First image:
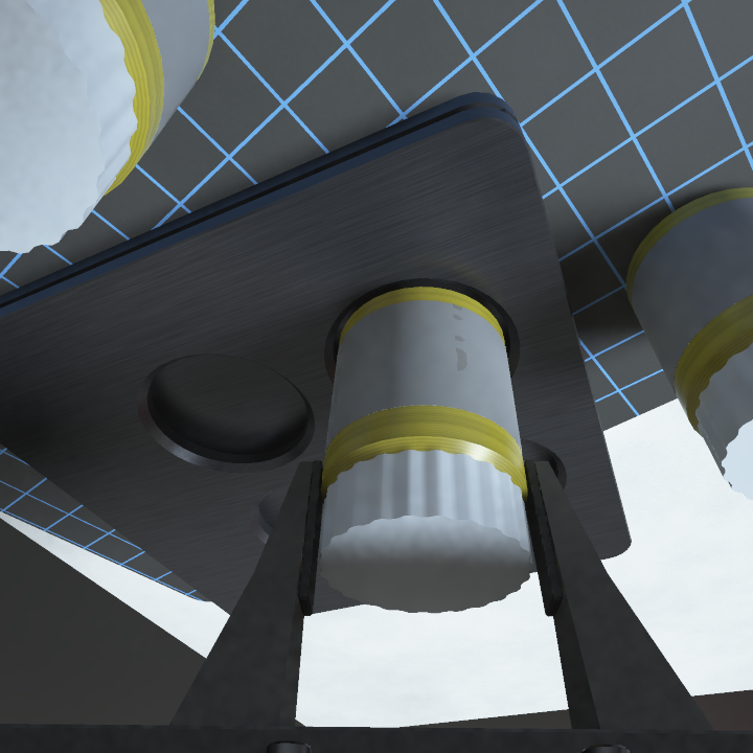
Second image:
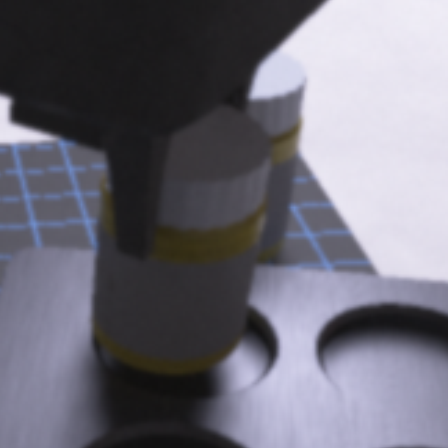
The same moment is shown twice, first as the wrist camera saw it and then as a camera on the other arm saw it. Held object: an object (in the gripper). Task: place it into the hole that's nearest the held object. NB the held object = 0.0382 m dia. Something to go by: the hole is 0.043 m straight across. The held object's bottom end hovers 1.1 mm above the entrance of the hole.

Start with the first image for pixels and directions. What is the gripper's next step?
Tilt the object's rear end 3° toward the camera, pivoting on its leading end. Shift the object 5.2 mm away from the camera. Then push it straight in.
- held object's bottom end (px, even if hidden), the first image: [421, 346]
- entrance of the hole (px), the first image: [421, 359]
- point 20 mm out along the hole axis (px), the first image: [425, 421]
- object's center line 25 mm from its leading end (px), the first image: [422, 430]
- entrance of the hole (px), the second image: [184, 337]
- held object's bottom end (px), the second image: [165, 328]
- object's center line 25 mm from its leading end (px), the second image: [176, 248]
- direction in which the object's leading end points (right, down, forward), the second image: [-0.05, 0.76, 0.64]
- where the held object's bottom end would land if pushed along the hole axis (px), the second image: [165, 331]
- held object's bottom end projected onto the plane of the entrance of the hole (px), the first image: [420, 343]
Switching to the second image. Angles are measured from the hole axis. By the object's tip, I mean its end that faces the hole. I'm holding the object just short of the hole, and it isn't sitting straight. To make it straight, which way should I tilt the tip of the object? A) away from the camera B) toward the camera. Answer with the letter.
B
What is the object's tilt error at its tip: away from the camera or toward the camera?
The tip is off by 3° away from the camera.
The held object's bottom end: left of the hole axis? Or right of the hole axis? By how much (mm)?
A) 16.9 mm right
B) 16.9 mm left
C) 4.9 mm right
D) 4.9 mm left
D
